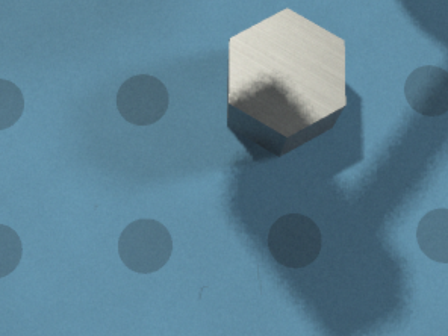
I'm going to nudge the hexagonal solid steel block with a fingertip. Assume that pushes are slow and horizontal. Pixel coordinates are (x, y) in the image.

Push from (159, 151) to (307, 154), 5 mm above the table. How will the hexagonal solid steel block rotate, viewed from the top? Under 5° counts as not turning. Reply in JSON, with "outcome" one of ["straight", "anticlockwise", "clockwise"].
{"outcome": "anticlockwise"}
